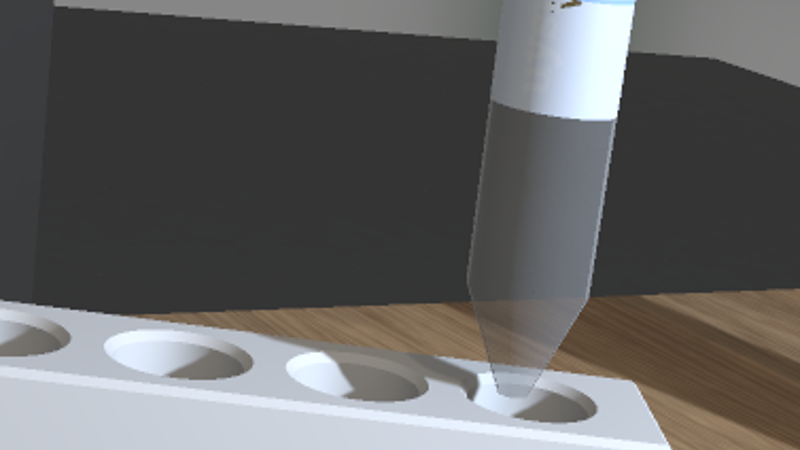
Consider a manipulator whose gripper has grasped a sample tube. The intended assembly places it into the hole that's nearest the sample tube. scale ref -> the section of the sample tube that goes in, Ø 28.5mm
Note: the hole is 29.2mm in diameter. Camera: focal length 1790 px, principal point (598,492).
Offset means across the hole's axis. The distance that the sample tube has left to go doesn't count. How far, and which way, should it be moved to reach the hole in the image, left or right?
3.9 mm right

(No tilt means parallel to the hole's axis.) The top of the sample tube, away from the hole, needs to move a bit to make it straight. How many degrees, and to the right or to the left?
2° to the right
